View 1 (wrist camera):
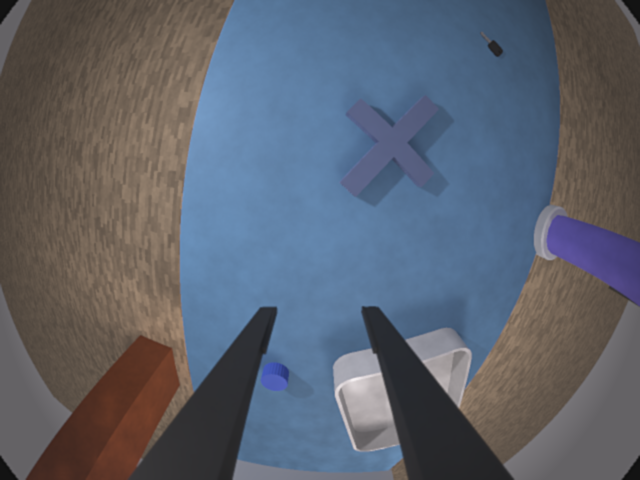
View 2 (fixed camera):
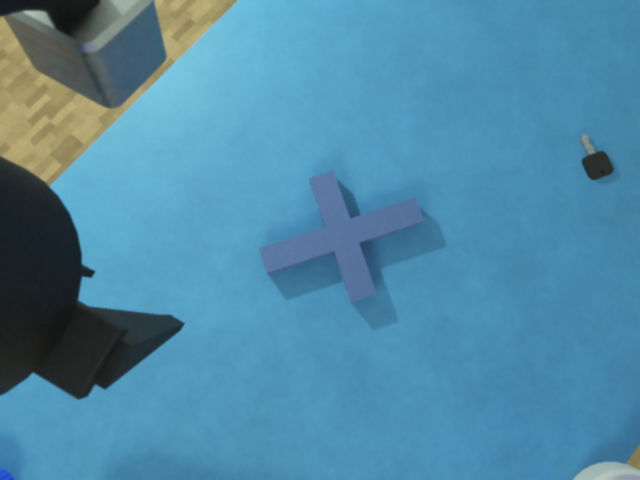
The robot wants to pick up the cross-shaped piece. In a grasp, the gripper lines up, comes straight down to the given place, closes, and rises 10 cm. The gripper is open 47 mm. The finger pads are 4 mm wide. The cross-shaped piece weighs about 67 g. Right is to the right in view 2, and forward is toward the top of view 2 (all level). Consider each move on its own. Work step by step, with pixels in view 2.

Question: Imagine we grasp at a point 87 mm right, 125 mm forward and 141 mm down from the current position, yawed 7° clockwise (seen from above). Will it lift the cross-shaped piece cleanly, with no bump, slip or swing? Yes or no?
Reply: Open fingertips: (281, 147) and (323, 177)
Their height above the table: 7 mm
Way in: a finger hits the cross-shaped piece at (326, 174).
Answer: No

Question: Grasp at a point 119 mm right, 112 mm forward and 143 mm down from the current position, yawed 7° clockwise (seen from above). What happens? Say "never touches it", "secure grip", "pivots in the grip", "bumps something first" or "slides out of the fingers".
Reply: Open fingertips: (317, 162) and (359, 192)
Their height above the table: 5 mm
Way in: clear.
The fingers overlap it by 9 mm from their tips.
They meet a corner or a slope.
That's too steep for friction to hold.
Answer: slides out of the fingers
